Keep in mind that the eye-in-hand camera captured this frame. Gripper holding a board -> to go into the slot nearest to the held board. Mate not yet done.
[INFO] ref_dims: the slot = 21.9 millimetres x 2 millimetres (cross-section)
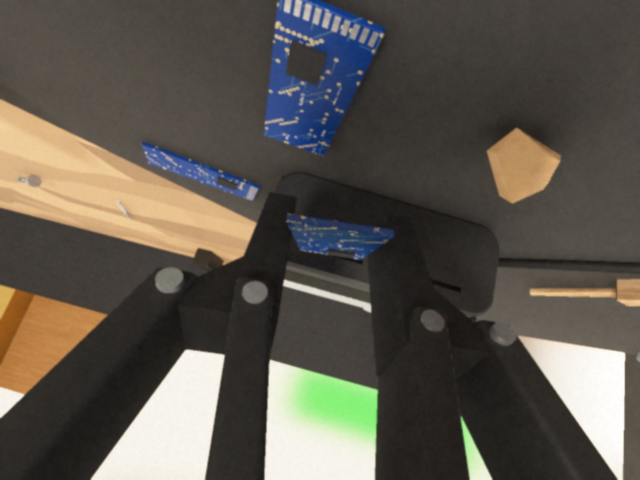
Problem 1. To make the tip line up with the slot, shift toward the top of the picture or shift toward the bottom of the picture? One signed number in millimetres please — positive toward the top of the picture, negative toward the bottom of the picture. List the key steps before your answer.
Tip at [330, 252], slot at [335, 254]
Gap along the axis ≈ 9.6 mm
Pushed straight in, it lands at [327, 257]
Its miss has a component of 3.6 px toward the bottom of the picture
Scale that way ≈ 2.57 px/mm
Offset = 3.6 / 2.57 = 1.4 mm
So: 1.4

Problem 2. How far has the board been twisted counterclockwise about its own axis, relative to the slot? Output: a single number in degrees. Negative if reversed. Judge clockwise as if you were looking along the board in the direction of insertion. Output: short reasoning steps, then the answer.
Across its tip, its midline runs from [300, 248] to [360, 257]
Matched to the slot, that would run from [301, 245] to [360, 260]
So it's rolled about 6° counterclockwise
So: 6

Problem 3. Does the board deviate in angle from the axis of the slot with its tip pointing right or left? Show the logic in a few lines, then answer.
Tip at [330, 252]
50 mm back along its center line: [339, 228]
If it were straight, that would be at [366, 205]
The difference has a component of 27.9 px left
At about 4.66 px/mm, that's 27.9 / 4.66 = 6.0 mm
Its rear end leans asin(6.0 / 50) = 7° that way, so its tip points right
So: right

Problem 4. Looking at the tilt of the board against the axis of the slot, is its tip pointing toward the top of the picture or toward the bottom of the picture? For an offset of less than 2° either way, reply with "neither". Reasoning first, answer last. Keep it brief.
Tip at [330, 252]
50 mm back along its center line: [339, 228]
If it were straight, that would be at [366, 205]
The difference has a component of 23.5 px toward the bottom of the picture
At about 4.53 px/mm, that's 23.5 / 4.53 = 5.2 mm
Its rear end leans asin(5.2 / 50) = 6° that way, so its tip points toward the top of the picture
So: up
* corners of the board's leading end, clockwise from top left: [301, 246], [361, 255], [360, 259], [300, 250]
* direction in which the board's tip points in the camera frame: [0.00, 0.14, 0.99]
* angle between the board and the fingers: 53°
